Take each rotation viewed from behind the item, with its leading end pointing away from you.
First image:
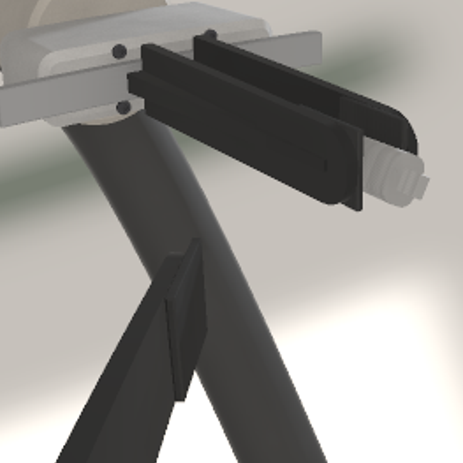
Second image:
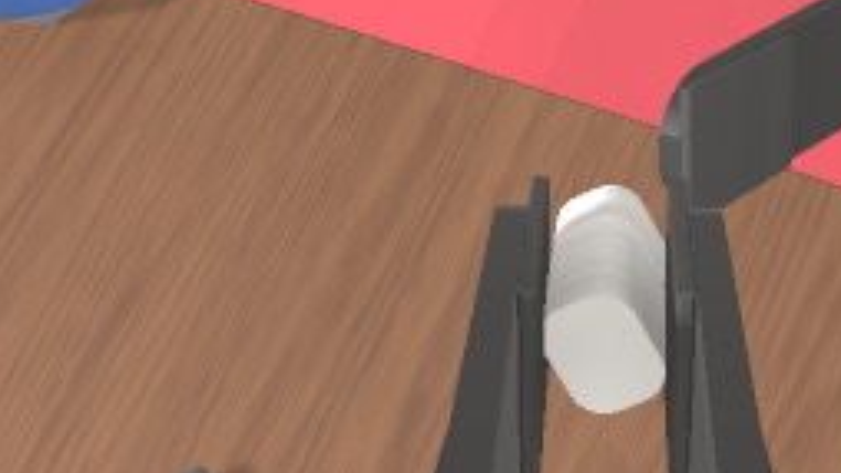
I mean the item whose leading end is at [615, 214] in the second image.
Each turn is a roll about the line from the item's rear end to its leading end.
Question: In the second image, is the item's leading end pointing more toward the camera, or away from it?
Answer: away
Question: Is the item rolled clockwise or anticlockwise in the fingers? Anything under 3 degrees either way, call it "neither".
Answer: anticlockwise
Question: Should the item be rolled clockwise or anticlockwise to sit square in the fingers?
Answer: clockwise
